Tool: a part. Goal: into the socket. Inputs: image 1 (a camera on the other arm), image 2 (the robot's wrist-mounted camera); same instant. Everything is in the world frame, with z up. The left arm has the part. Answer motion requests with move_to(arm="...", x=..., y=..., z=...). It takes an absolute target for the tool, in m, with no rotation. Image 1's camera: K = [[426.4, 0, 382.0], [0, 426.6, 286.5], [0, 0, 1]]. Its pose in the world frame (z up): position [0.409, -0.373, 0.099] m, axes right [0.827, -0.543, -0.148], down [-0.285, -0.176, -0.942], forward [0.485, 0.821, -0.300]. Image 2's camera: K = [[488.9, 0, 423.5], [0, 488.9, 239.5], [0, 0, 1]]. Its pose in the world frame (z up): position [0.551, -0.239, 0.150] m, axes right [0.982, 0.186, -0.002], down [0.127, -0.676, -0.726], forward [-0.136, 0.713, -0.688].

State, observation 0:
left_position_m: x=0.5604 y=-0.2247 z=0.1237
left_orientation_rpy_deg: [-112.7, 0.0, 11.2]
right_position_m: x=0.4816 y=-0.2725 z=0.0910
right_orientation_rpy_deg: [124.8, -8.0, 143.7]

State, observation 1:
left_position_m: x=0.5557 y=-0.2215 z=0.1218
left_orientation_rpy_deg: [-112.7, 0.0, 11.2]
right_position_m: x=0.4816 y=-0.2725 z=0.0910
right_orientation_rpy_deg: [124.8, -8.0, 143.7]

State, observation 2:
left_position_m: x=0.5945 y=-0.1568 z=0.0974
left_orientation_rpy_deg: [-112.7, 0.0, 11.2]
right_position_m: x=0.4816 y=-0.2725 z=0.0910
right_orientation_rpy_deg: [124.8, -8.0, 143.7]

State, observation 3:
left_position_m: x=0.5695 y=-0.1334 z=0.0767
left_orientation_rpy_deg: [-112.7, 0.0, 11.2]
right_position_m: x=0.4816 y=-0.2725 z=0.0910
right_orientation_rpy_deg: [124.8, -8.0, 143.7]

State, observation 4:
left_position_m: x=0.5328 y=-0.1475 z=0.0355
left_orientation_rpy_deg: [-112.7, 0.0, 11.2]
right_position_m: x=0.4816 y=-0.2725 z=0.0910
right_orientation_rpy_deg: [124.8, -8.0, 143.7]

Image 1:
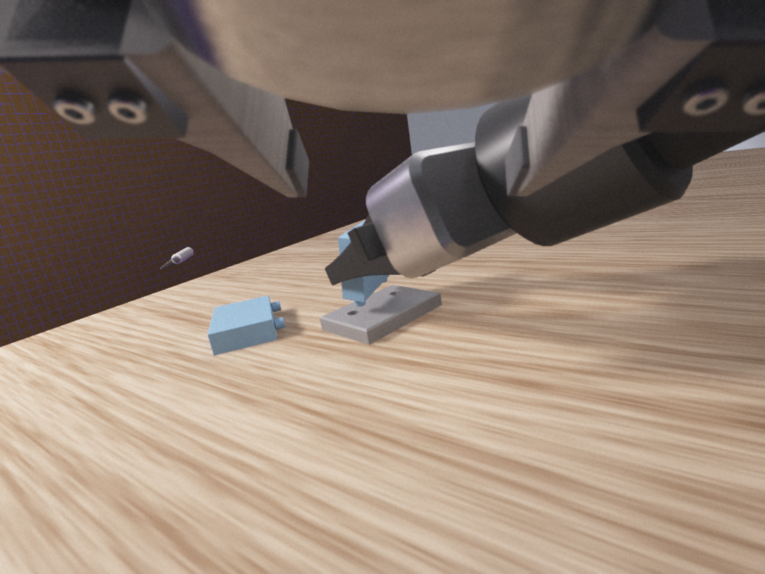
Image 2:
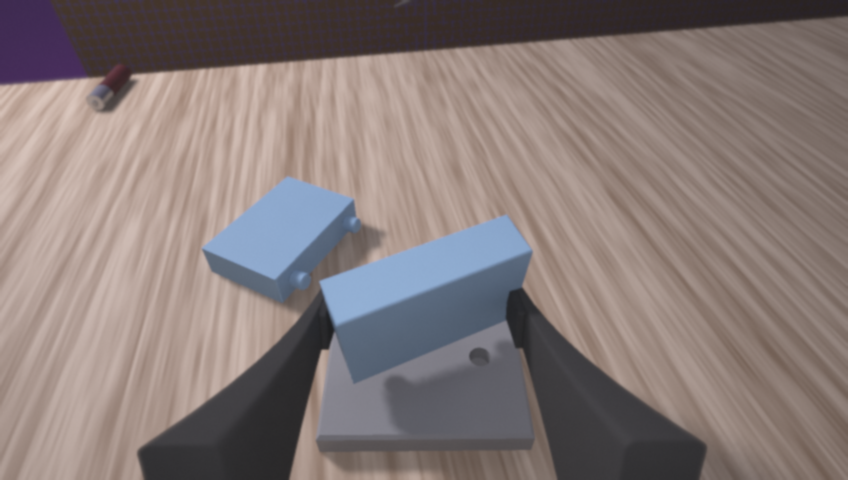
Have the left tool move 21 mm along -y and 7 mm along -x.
move_to(arm="left", x=0.5258, y=-0.1685, z=0.0355)
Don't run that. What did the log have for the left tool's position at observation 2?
x=0.5945 y=-0.1568 z=0.0974
